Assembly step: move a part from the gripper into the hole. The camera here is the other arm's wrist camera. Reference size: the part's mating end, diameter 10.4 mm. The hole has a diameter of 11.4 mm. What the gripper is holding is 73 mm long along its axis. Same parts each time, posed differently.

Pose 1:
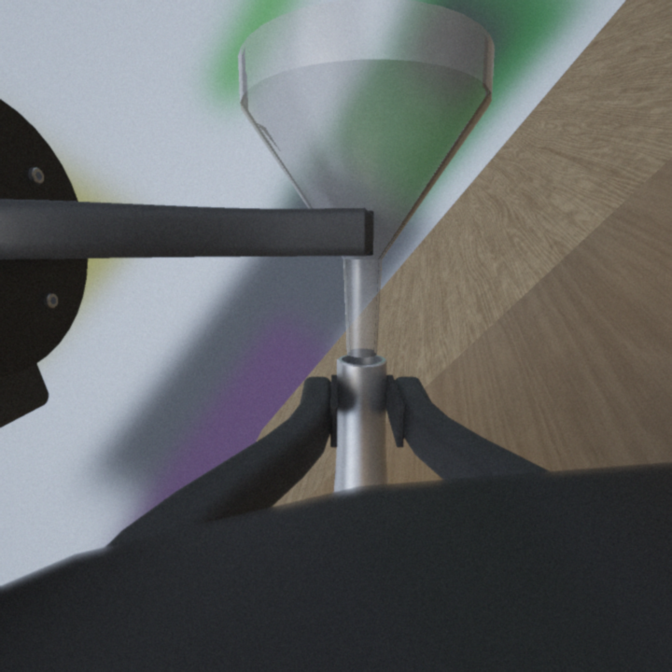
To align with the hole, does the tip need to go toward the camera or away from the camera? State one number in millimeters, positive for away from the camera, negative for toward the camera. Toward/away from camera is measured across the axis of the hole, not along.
0
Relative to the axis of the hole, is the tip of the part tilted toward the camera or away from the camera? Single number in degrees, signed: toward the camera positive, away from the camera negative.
0
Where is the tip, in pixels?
(362, 353)

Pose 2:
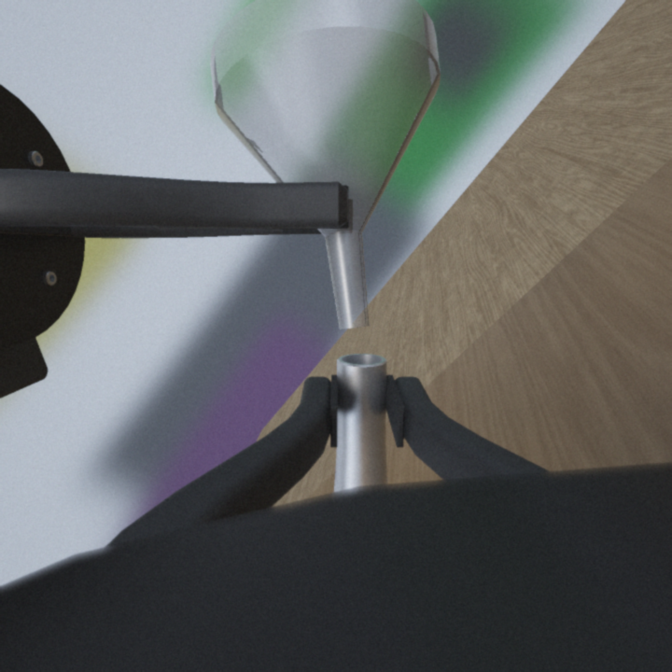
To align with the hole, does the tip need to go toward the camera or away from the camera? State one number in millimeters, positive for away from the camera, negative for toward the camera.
-1
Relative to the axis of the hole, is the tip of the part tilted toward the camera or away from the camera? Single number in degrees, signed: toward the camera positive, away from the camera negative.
9
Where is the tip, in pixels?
(354, 327)

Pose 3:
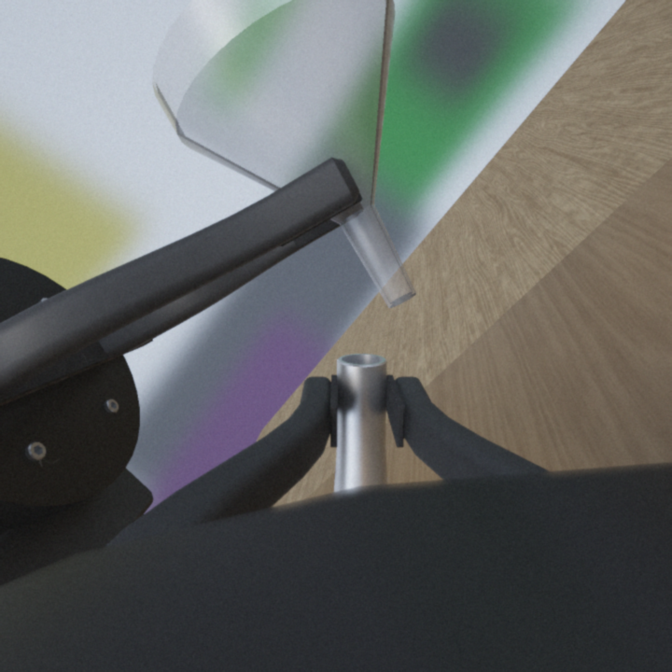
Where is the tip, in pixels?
(402, 300)

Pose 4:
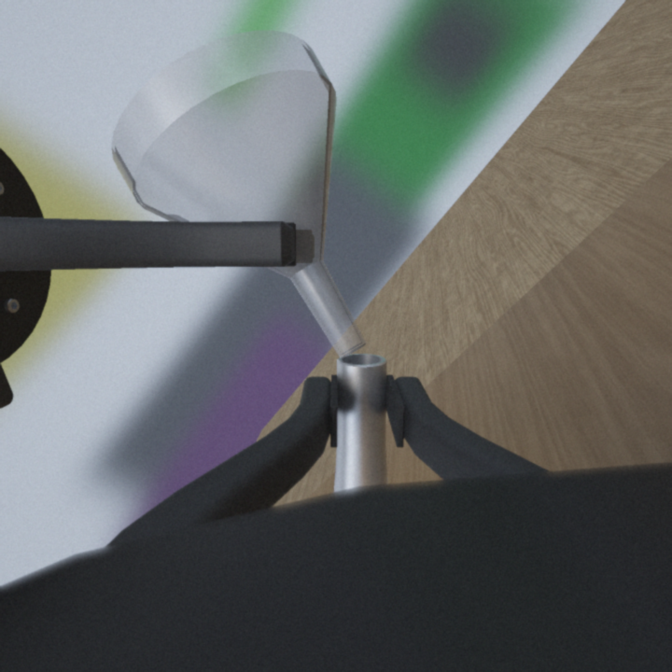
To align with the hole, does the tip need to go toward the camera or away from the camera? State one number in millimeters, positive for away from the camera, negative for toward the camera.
0
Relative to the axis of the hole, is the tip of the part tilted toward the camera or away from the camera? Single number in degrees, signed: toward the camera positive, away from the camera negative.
7
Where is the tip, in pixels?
(353, 350)

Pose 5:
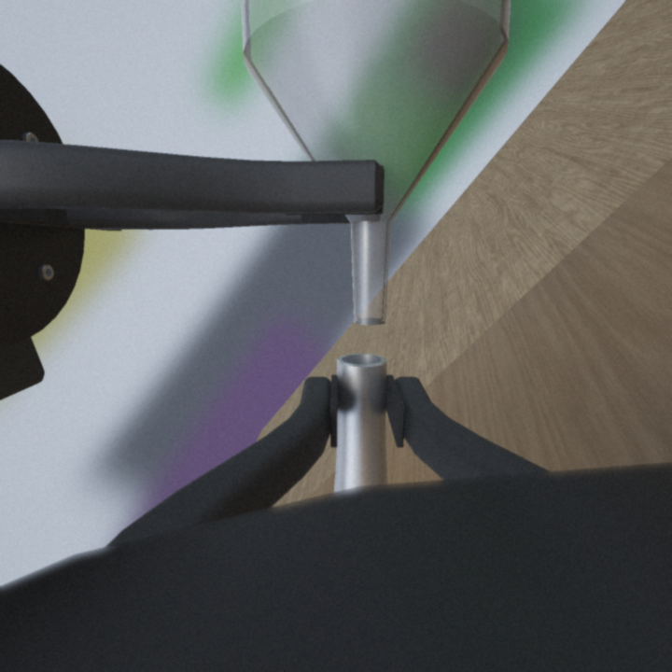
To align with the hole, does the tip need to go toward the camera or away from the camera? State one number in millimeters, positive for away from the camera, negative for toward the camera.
3
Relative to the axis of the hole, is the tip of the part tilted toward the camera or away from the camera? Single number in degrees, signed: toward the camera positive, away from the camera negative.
0
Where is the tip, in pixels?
(369, 322)

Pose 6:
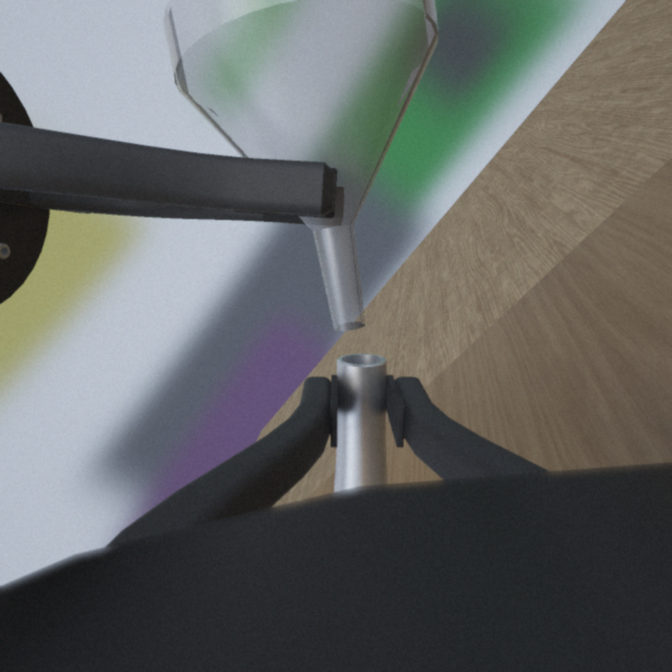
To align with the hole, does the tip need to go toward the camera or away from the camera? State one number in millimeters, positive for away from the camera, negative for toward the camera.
5
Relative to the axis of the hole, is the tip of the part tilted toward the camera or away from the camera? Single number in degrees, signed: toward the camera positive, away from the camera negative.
-1
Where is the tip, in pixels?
(349, 327)

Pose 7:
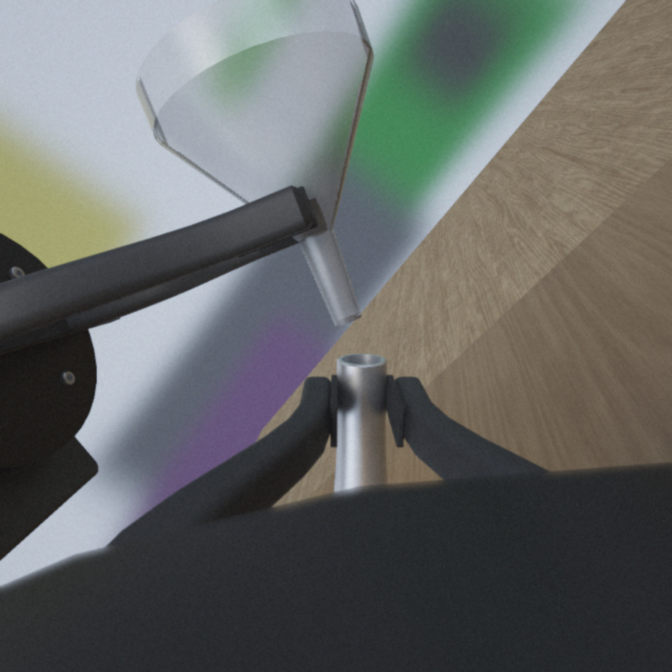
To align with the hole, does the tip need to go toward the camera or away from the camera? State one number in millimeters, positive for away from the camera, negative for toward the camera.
-6
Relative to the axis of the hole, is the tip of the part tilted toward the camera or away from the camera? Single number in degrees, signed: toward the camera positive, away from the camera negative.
0
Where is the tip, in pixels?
(348, 320)

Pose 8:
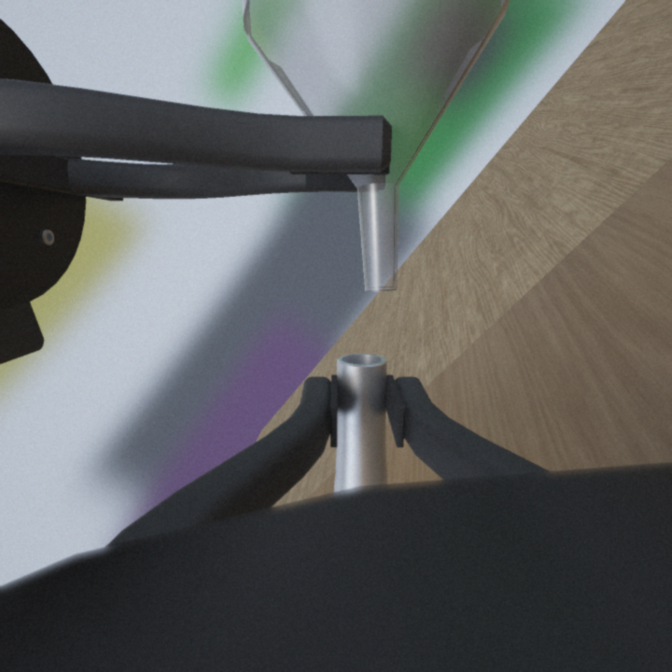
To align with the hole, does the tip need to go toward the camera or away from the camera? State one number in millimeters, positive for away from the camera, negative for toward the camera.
4
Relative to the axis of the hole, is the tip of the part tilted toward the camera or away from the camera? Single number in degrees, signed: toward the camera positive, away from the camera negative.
2
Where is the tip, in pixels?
(381, 290)
